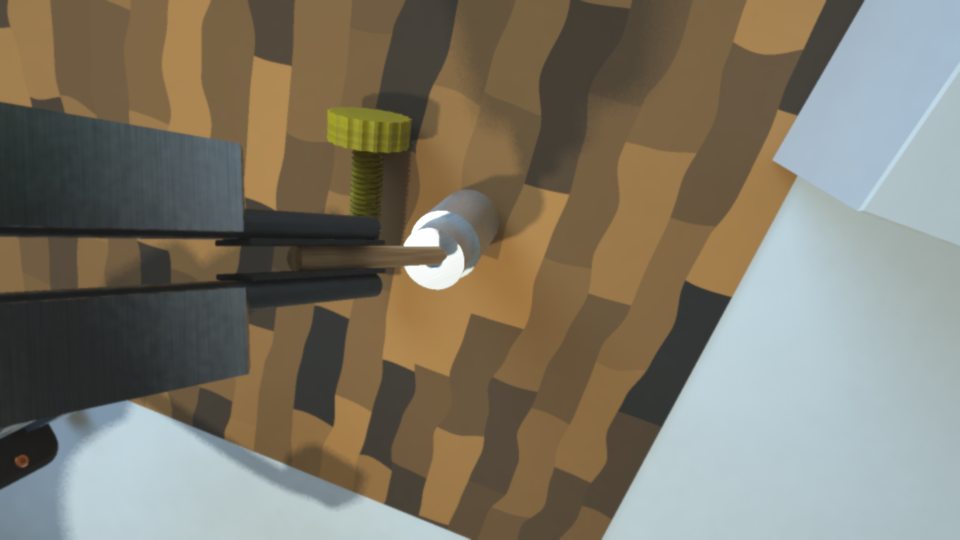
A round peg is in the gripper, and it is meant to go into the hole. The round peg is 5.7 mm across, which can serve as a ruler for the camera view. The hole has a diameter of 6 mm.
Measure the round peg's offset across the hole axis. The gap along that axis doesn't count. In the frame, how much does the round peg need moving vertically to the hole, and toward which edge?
2.5 mm, toward the bottom edge
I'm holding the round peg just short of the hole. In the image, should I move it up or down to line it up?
down
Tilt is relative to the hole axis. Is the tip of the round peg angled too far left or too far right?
Too far right
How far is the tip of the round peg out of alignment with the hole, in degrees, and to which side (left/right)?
22 degrees, right
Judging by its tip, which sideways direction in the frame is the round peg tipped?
Right
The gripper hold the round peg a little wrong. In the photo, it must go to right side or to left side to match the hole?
Left side
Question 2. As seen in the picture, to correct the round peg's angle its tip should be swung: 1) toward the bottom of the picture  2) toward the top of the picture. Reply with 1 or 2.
2
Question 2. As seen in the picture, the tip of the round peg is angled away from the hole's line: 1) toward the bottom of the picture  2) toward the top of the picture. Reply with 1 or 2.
1
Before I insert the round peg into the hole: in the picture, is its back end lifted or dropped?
Lifted
